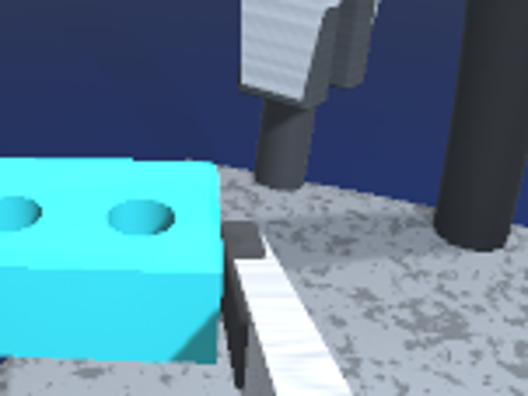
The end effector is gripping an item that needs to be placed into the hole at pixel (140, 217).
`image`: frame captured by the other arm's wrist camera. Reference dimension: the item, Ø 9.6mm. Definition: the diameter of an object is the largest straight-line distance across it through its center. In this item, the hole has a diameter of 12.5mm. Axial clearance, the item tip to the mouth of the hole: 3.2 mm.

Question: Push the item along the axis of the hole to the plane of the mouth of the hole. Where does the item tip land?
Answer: [276, 194]
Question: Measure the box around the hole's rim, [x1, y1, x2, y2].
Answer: [106, 198, 175, 236]
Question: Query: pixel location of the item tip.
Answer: [278, 180]
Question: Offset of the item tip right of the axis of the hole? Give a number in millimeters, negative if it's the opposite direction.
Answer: 24.7
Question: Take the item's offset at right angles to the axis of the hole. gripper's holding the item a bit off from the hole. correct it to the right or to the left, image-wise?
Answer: to the left
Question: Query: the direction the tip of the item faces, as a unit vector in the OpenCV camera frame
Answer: [-0.06, 0.87, 0.49]
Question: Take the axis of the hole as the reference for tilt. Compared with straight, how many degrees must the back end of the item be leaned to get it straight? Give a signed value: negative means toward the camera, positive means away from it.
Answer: -6.6°
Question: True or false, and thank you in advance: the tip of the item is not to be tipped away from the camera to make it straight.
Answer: False
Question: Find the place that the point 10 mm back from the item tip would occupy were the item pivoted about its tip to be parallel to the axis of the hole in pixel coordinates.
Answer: [282, 132]
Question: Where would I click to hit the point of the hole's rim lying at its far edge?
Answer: [144, 198]
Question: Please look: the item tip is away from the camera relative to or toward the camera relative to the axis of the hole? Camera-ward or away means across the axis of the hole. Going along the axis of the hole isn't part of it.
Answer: Away
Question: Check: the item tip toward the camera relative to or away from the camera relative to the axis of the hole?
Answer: Away
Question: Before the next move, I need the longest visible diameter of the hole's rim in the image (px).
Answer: 70 px
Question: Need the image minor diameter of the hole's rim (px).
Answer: 37 px
